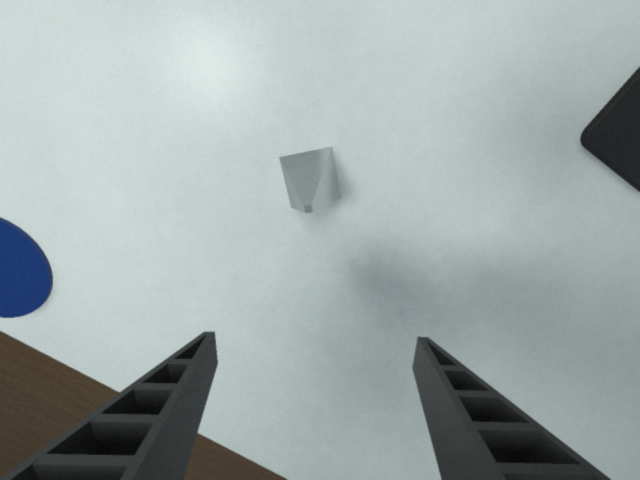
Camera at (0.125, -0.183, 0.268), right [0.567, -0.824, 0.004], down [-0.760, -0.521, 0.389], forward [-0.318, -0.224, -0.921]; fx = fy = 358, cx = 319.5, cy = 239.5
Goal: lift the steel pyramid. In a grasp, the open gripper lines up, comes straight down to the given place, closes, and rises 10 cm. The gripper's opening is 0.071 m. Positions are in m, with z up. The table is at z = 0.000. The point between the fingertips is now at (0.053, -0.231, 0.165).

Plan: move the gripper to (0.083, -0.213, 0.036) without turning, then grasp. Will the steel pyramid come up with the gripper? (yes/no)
yes

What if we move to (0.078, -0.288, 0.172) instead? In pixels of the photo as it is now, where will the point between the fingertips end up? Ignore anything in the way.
(486, 388)

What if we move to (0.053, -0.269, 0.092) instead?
(371, 294)

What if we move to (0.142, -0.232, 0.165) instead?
(496, 143)

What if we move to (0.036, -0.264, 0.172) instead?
(362, 431)

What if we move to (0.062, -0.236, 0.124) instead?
(336, 281)

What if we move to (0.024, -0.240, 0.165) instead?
(291, 410)

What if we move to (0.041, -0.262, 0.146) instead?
(359, 371)

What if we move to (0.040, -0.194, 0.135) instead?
(226, 283)
